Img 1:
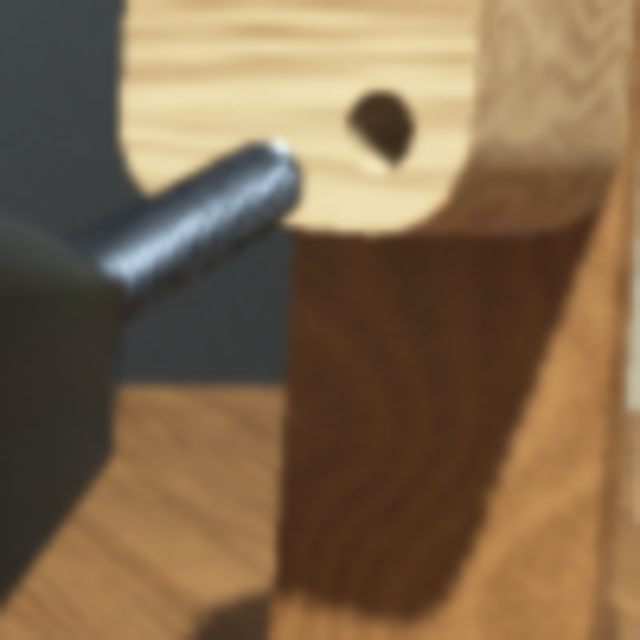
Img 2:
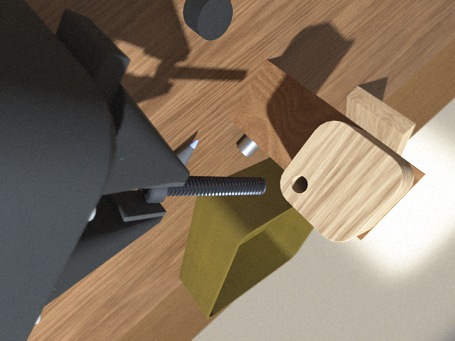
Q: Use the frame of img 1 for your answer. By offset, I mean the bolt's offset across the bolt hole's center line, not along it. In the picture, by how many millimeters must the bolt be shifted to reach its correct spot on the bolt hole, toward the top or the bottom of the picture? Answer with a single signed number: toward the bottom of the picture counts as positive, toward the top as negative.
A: -5 mm

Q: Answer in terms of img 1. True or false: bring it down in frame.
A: False

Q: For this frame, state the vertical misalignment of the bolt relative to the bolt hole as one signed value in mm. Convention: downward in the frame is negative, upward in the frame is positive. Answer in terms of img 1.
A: -5 mm

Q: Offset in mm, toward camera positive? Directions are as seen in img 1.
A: 5 mm

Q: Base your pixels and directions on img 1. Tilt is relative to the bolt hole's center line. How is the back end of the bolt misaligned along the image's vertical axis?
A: Tilted down

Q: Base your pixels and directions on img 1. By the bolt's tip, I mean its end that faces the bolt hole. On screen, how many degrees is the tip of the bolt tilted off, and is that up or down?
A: 15°, up

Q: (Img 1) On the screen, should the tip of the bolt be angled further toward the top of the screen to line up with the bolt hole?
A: No

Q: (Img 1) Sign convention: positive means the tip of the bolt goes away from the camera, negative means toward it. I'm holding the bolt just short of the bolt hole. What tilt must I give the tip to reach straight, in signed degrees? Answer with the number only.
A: -11
